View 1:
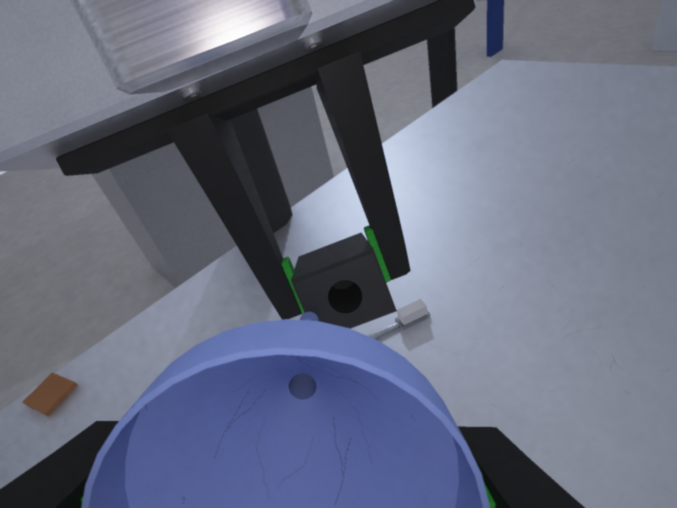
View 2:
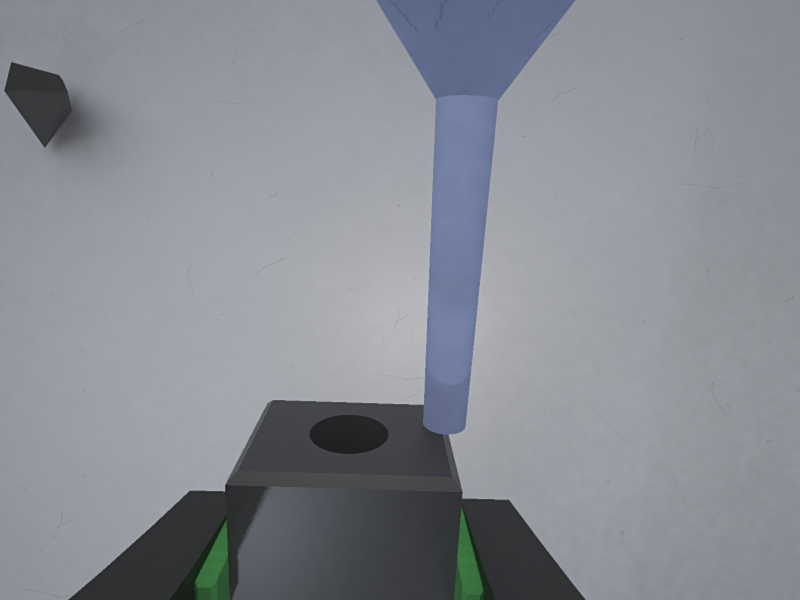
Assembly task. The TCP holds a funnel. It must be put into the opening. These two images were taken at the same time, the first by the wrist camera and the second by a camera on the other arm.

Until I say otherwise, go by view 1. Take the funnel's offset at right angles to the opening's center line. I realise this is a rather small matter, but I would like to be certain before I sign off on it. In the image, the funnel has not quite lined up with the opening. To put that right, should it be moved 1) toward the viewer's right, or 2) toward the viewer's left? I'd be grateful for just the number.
1

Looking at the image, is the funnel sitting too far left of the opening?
Yes

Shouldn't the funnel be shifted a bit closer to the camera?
Yes

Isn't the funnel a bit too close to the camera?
No
